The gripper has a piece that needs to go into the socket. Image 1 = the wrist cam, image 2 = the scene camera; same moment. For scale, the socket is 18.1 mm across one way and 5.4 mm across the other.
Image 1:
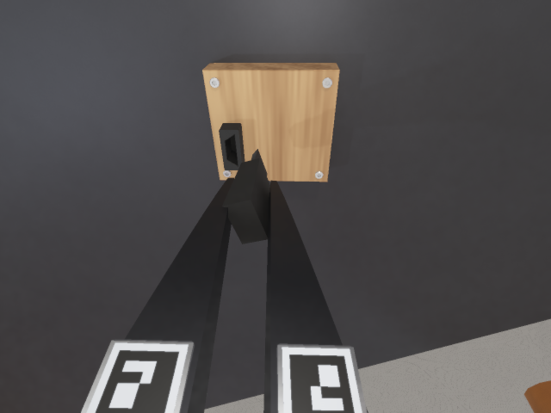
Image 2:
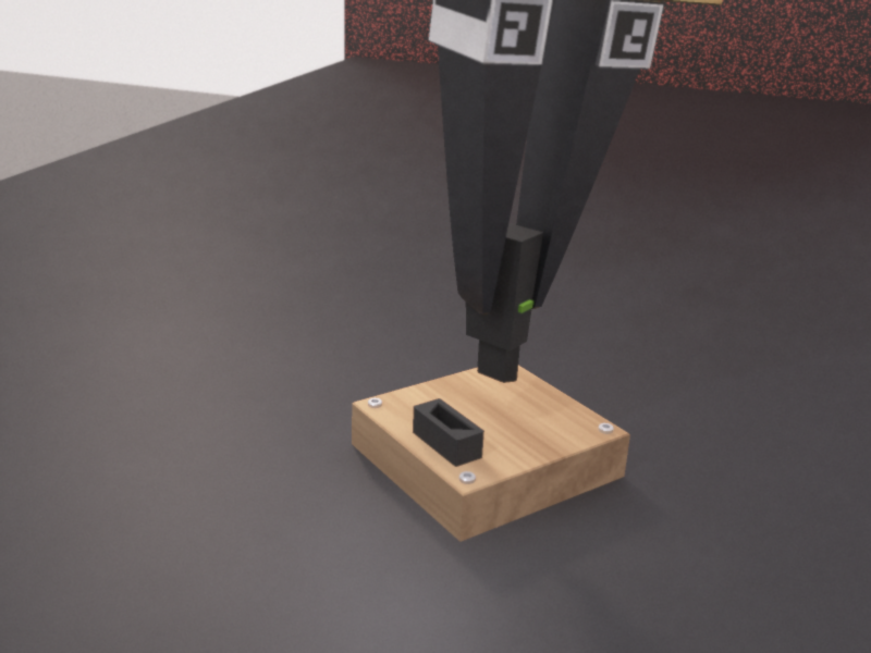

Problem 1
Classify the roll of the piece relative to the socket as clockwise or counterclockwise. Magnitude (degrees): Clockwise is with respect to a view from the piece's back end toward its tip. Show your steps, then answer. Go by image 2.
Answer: Across its tip, its midline runs from [475, 369] to [512, 383]
Matched to the socket, that would run from [480, 367] to [507, 385]
So it's rolled about 16° counterclockwise
So: counterclockwise, 16°
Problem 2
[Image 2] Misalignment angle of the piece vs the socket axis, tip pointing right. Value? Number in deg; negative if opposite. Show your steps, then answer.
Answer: Tip at [493, 376]
30 mm back along its center line: [500, 285]
If it were straight, that would be at [500, 285]
The difference has a component of 0.4 px left
At about 3.41 px/mm, that's 0.4 / 3.41 = 0.1 mm
Its back end leans asin(0.1 / 30) = 0° that way
So: 0
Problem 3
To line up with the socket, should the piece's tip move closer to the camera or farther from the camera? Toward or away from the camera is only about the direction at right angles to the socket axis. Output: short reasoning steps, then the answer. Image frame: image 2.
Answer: Image 2: tip at [493, 376], socket at [448, 418]
Image 1: tip at [259, 161], socket at [231, 151]
Let g be the gap along the axis, d the offset away from image 2's camera, and s the offset to the right in image 2
s ≈ 13.1 mm
In image 2 it looks 13.6 mm out along the axis: 0.87 g + 0.5 d - 0.01 s = 13.6
In image 1 it looks -0.5 mm out along the axis: 0.48 g - 0.85 d + 0.2 s = -0.5
Solving: g = 10.3 mm, d = 9.5 mm
So: closer
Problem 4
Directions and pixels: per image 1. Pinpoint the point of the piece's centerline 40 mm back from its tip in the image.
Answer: [248, 211]
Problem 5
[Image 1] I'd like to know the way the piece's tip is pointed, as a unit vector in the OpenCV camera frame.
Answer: [0.05, -0.61, 0.79]
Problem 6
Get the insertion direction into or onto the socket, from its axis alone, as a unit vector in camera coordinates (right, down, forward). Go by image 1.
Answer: [0.05, -0.61, 0.79]
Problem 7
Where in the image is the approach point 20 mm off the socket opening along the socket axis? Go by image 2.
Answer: [451, 359]
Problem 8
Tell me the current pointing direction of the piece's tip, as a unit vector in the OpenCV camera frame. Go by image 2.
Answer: [-0.04, 0.91, 0.41]
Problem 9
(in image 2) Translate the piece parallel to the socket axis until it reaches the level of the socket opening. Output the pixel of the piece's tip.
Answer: [491, 405]
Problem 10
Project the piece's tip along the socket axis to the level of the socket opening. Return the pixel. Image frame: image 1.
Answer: [261, 152]
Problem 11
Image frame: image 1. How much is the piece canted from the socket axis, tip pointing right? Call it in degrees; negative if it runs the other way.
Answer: 0
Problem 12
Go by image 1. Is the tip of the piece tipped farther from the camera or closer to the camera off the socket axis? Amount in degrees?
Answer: 0°
